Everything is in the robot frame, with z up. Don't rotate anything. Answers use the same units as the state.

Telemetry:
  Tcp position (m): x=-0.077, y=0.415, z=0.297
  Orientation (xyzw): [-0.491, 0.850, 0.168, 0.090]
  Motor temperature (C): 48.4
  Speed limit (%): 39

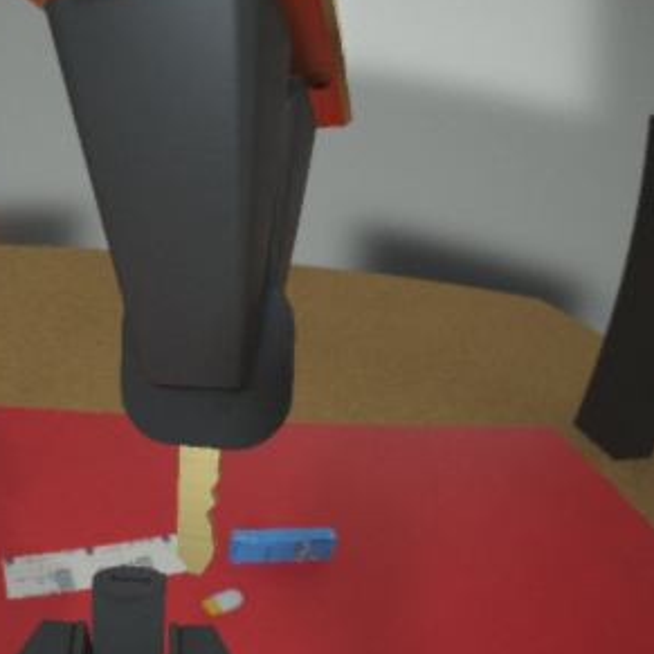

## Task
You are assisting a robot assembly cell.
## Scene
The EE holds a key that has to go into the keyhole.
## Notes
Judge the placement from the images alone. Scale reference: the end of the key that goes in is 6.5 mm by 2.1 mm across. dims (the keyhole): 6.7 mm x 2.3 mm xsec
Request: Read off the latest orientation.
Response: [-0.491, 0.850, 0.168, 0.090]
